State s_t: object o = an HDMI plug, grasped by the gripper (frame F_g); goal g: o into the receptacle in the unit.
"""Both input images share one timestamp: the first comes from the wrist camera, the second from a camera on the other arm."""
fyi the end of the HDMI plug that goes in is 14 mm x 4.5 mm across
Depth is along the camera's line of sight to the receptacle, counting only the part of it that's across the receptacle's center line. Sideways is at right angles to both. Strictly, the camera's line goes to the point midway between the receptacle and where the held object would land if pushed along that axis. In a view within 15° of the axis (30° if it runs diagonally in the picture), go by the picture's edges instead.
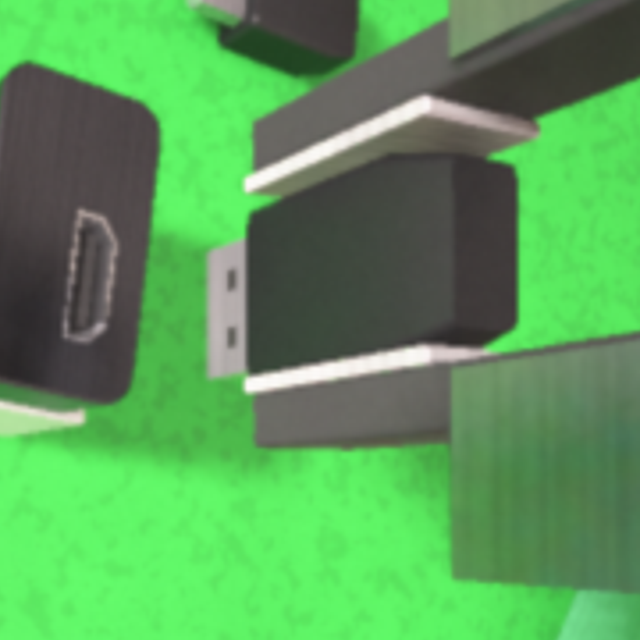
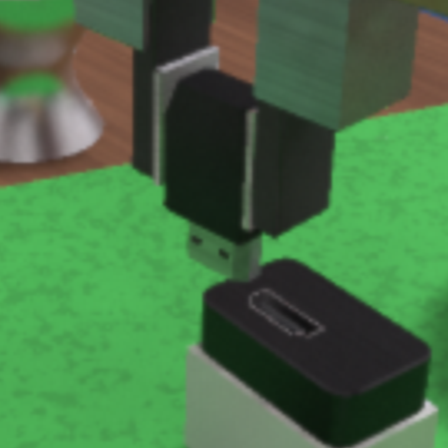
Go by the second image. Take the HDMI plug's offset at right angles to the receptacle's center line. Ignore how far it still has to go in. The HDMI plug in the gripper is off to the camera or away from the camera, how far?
To the camera, 4 mm.
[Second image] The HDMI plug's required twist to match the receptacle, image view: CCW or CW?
CW
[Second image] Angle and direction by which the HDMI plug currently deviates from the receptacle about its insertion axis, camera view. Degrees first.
8° counterclockwise
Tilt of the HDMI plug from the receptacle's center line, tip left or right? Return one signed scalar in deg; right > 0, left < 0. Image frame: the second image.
0
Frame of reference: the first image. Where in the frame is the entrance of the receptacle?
(91, 278)
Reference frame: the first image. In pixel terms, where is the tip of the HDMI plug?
(222, 317)
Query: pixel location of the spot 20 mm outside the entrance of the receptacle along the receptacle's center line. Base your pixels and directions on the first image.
(199, 233)
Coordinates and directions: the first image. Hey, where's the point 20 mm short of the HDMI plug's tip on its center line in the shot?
(367, 277)
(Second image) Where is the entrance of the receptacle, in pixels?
(282, 314)
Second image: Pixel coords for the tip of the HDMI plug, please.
(219, 264)
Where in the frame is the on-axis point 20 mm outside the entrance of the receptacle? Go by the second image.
(289, 212)
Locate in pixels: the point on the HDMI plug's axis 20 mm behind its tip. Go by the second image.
(223, 156)
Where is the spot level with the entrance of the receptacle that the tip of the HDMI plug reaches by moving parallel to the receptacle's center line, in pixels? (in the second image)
(216, 322)
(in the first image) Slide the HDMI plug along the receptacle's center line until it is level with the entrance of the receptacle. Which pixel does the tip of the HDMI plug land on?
(159, 334)
